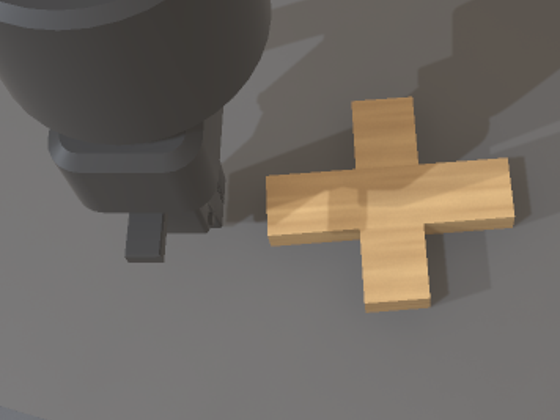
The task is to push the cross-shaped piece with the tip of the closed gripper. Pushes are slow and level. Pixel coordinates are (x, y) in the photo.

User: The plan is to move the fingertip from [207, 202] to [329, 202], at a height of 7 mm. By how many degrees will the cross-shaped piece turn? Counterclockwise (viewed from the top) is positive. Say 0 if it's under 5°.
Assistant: 0
